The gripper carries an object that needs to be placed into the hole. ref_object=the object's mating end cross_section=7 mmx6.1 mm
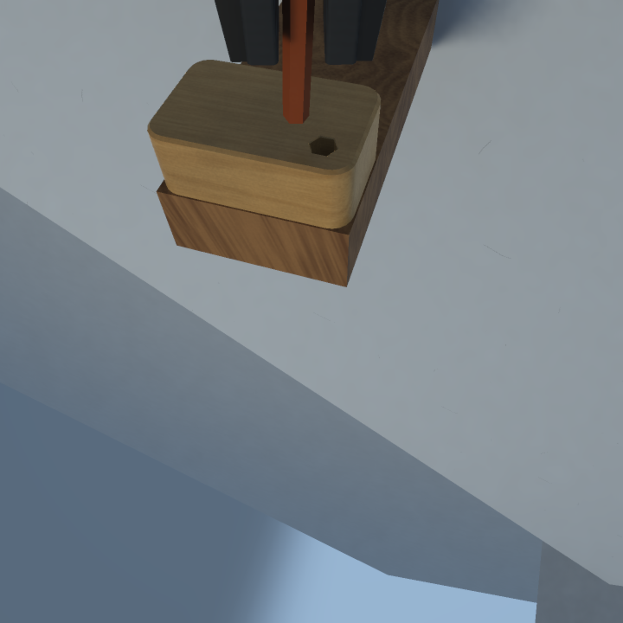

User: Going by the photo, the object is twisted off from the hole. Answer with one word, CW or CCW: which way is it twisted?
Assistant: CCW
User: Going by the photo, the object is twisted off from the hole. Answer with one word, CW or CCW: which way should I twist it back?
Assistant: CW
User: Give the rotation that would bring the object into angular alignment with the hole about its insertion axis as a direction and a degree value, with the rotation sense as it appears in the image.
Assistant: clockwise 19 deg
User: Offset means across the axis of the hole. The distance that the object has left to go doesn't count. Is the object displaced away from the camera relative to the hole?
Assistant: Yes
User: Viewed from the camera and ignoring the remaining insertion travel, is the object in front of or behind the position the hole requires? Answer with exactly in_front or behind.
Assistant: behind
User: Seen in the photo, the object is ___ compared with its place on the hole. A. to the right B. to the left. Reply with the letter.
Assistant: B
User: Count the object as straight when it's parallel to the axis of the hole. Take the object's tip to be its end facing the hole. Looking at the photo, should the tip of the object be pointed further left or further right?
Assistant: It should be pointed further right.
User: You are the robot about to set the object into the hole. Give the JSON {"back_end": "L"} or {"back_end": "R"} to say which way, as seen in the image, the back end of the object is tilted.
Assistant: {"back_end": "R"}
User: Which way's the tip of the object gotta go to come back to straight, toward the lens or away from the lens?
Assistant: Toward
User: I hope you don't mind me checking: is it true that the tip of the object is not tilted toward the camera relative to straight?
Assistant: Yes
